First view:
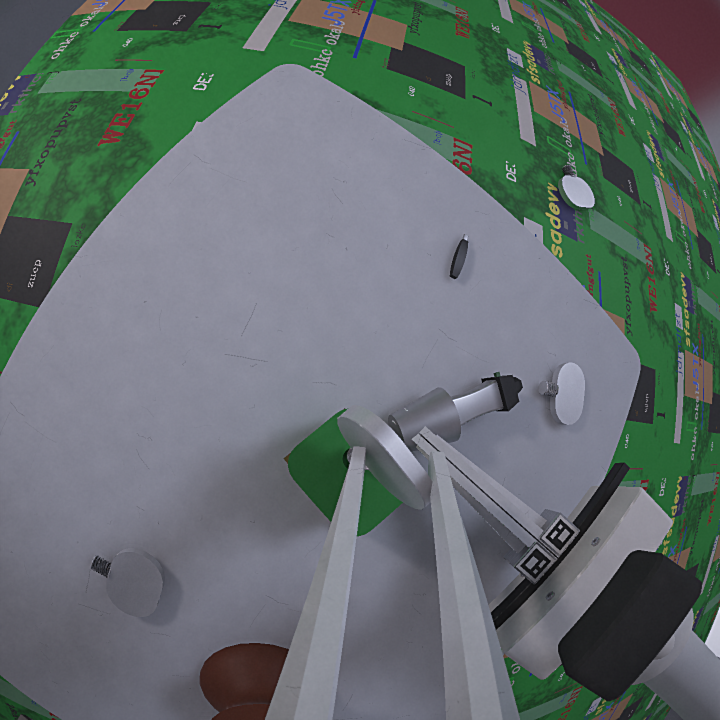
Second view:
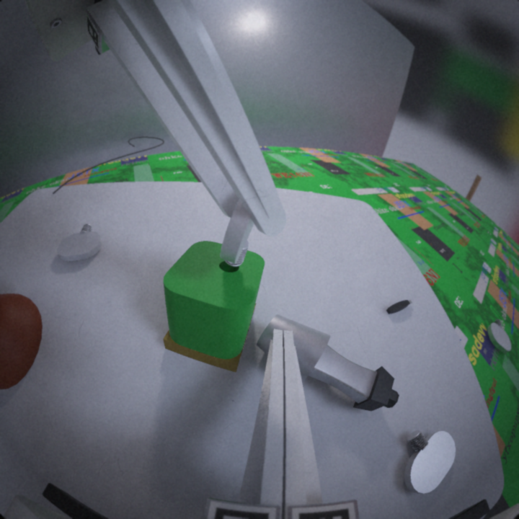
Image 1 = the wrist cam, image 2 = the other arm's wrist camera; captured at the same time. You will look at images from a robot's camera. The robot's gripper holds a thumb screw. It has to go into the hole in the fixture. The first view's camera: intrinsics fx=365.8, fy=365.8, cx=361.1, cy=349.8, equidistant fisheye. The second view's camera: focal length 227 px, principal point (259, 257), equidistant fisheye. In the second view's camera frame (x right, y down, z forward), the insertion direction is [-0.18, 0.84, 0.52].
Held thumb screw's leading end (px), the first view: (357, 455)
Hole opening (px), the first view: (354, 459)
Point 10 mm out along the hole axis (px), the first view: (357, 459)
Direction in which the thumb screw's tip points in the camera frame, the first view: [-0.37, 0.21, 0.90]
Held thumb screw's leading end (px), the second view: (233, 259)
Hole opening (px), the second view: (229, 266)
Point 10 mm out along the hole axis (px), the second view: (231, 249)
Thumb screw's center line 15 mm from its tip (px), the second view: (240, 236)
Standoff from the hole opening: 4 mm
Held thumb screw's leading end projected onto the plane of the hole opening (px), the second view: (232, 266)
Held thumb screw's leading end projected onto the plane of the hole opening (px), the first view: (356, 455)

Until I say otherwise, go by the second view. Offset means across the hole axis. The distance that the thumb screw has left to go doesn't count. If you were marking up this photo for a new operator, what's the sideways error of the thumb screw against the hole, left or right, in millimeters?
Right, 2 mm

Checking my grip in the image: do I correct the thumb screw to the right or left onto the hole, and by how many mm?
Left, 2 mm

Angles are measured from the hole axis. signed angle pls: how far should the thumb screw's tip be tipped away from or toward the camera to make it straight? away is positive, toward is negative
-12.2°

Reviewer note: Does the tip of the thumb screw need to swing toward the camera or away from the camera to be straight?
The tip needs to swing 12.2° toward the camera.

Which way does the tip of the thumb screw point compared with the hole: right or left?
Left

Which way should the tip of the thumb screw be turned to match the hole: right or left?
Right

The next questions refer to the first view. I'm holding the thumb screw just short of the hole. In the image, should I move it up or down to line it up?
down
